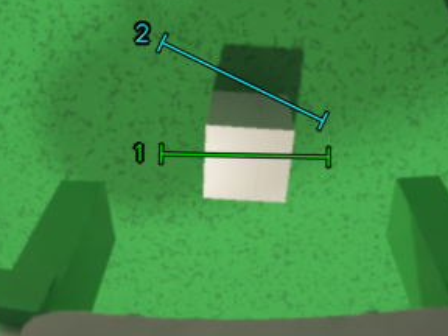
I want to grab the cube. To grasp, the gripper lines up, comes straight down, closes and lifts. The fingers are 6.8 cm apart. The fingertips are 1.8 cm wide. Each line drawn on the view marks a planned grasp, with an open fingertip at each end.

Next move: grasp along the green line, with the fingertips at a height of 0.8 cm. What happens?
It's held firmly, and lifts cleanly.
